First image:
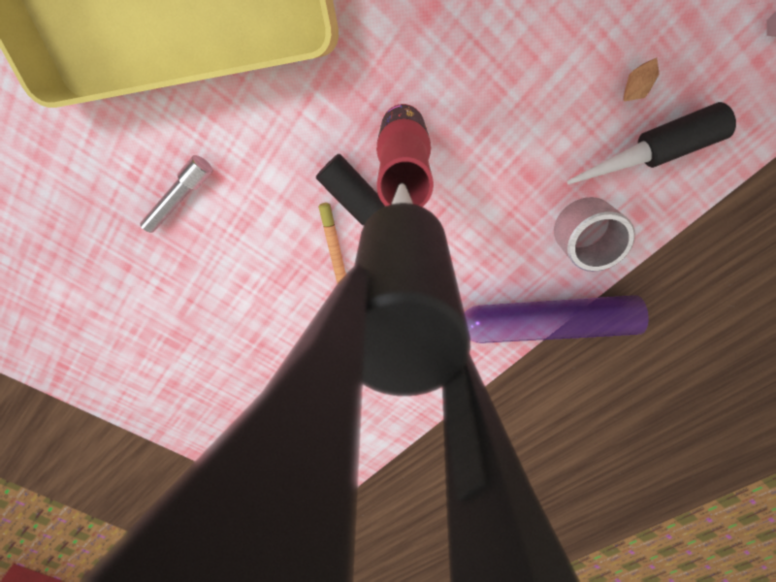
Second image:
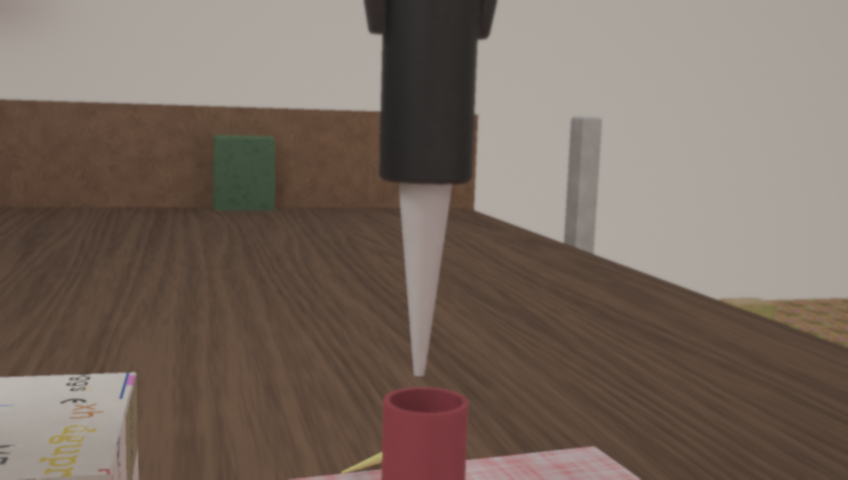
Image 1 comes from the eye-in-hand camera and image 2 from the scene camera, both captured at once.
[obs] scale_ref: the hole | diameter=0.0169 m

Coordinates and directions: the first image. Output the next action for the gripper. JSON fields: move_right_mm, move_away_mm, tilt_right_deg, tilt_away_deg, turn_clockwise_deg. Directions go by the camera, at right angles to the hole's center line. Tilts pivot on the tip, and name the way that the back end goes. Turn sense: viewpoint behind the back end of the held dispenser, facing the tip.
{"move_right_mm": 1.0, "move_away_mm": 1.5, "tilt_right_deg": 0, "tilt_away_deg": 0, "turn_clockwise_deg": 0}
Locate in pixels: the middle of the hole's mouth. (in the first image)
(405, 186)
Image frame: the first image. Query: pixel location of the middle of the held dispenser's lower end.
(402, 187)
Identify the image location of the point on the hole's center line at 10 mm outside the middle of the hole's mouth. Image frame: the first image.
(405, 195)
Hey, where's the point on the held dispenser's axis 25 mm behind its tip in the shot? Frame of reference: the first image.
(402, 214)
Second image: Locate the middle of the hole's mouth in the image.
(426, 400)
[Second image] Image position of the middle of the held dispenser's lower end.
(419, 374)
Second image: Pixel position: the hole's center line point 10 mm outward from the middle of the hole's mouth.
(427, 358)
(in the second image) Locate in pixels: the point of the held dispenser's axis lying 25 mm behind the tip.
(422, 266)
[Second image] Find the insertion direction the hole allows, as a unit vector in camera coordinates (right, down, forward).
[-0.03, 0.99, 0.15]
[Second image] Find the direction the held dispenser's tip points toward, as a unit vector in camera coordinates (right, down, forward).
[-0.03, 0.99, 0.15]
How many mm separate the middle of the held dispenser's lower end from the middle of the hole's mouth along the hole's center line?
6.1 mm
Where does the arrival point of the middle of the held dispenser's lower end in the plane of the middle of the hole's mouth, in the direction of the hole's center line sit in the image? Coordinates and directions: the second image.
(418, 400)
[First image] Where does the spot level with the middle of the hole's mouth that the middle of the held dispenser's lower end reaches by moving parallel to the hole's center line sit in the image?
(401, 182)
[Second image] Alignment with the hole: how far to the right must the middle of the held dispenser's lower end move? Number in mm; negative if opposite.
1.8
